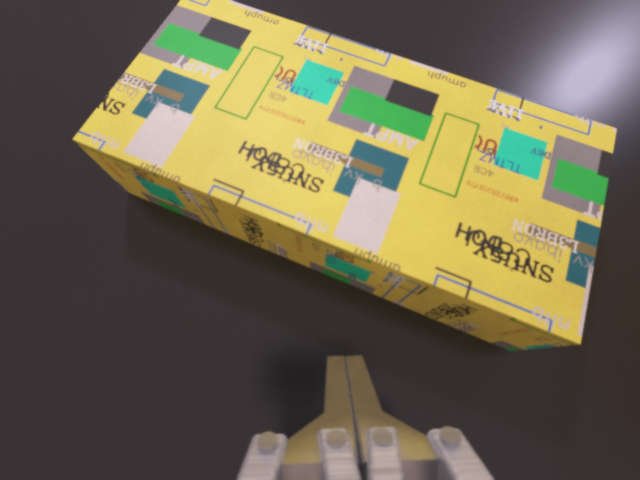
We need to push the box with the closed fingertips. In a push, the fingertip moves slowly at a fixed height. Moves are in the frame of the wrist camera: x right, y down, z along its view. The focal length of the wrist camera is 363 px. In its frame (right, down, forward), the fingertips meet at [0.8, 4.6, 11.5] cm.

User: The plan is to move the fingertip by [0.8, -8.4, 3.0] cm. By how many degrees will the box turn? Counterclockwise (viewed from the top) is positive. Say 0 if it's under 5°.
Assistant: 20
